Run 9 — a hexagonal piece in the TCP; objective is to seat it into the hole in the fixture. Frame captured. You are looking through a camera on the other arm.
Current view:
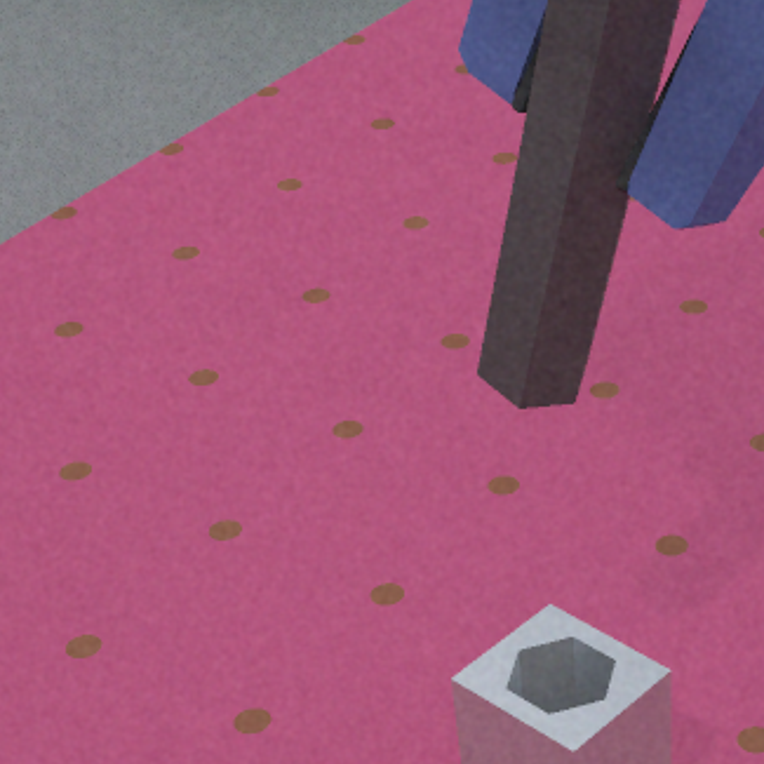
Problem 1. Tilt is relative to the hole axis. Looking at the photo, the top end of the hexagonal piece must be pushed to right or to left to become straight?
left

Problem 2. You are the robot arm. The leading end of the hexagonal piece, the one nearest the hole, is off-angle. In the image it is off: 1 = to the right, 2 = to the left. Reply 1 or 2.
2

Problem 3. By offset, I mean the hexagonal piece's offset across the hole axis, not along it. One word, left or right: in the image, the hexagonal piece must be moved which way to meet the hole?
right

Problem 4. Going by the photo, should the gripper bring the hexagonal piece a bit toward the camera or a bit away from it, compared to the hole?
A bit away from the camera, 1 mm.

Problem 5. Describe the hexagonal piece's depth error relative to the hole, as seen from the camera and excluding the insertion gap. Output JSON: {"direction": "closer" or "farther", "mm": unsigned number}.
{"direction": "closer", "mm": 1}

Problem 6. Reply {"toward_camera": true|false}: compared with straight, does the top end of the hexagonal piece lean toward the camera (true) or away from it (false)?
{"toward_camera": true}

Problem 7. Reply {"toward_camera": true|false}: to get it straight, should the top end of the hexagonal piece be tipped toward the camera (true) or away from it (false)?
{"toward_camera": false}

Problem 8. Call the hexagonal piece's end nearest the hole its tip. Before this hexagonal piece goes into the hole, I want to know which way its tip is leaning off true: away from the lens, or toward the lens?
Away from the lens
